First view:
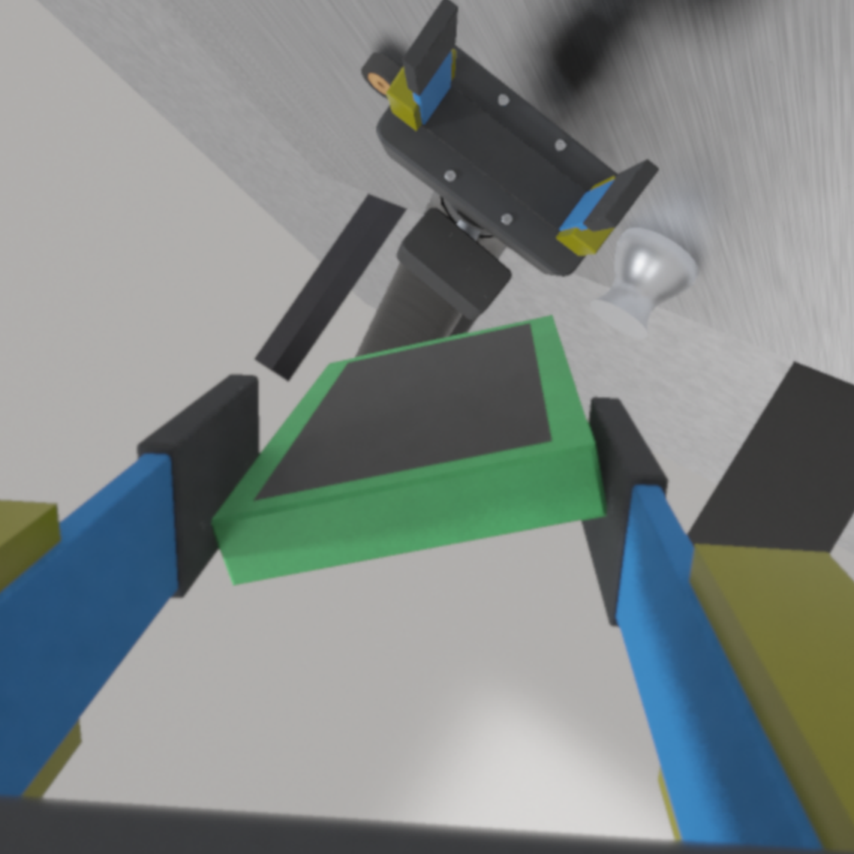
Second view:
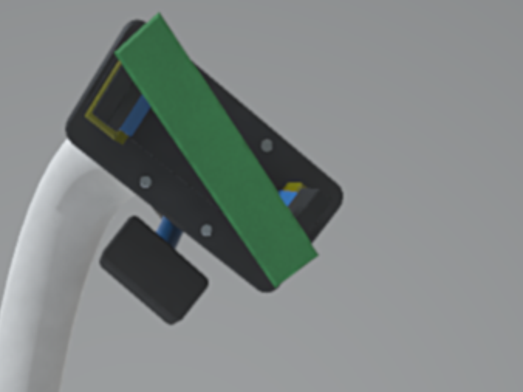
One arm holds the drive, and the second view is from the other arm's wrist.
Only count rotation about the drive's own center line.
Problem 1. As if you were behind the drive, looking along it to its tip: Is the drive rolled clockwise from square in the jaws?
No
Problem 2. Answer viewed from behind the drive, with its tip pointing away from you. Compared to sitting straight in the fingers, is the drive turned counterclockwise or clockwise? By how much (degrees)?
Counterclockwise, 16 degrees
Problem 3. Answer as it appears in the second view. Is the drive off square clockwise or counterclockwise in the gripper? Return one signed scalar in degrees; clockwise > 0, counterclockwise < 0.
16
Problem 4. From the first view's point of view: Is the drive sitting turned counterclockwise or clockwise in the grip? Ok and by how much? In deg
Counterclockwise, 16 degrees
